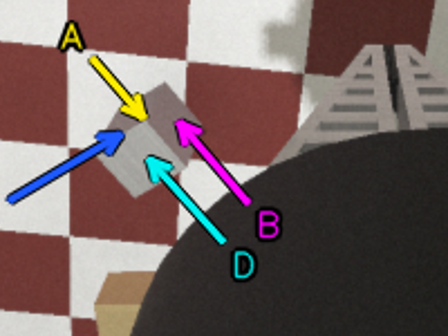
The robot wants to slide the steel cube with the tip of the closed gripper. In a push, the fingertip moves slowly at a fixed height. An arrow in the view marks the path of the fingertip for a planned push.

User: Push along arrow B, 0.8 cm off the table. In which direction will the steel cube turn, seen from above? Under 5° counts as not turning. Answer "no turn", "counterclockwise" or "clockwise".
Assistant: counterclockwise
